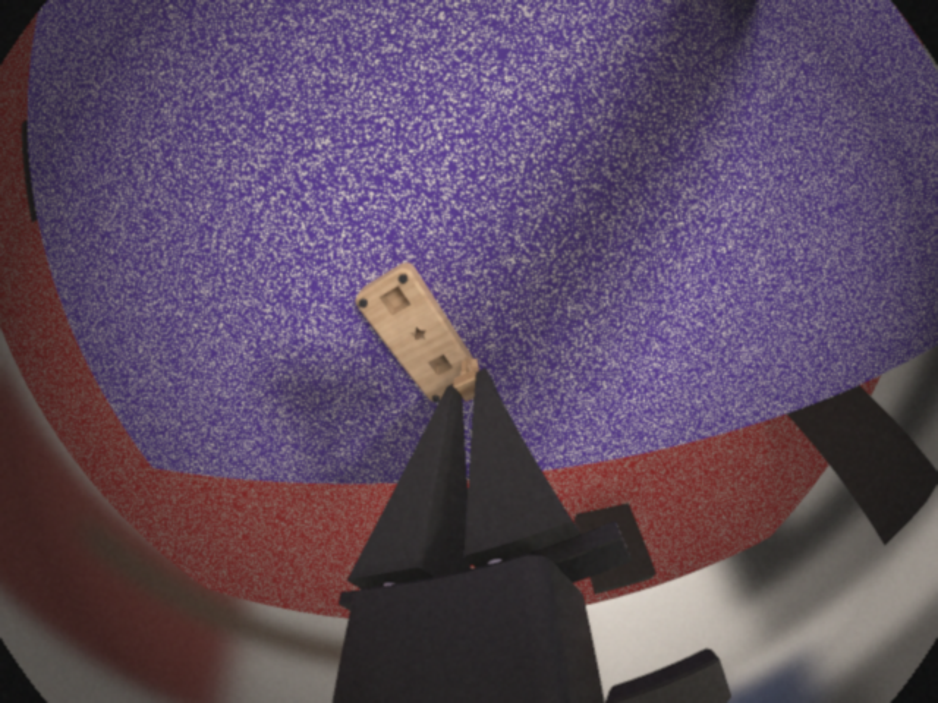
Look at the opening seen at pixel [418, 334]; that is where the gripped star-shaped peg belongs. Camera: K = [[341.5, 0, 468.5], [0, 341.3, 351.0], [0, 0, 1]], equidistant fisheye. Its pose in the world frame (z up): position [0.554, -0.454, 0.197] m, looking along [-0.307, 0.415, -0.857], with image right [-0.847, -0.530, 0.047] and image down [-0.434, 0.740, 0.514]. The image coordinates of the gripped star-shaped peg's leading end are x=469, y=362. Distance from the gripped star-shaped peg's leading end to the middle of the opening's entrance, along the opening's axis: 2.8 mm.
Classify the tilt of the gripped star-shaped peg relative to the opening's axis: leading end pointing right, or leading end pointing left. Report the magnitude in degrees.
Right, 3°

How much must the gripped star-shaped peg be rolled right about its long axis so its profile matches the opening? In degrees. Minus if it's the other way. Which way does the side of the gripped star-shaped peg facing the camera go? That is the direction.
+1

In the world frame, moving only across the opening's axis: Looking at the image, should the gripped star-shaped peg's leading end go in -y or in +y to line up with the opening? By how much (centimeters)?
+y, 0.02 cm

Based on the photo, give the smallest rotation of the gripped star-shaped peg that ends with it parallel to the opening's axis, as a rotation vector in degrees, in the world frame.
[2, -2, 0]

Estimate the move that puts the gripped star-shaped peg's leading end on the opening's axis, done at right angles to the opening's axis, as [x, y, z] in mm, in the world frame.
[36.5, 0.2, 0.0]

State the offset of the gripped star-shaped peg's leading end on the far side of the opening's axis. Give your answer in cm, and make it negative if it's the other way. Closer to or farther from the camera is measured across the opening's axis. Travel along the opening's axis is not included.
+1.73

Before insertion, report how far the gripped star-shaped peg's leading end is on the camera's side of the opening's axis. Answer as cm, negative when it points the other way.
-1.73

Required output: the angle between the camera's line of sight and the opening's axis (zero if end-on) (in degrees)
29°

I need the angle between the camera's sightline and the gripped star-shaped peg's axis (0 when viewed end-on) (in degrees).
34°

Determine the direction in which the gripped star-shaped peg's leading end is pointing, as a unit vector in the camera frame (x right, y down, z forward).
[0.00, -0.53, 0.85]

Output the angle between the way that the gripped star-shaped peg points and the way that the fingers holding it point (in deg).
6°

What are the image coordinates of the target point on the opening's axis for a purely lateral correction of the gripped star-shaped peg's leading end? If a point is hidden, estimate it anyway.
x=418, y=336

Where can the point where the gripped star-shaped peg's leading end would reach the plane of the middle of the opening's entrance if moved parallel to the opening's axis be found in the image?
x=469, y=359
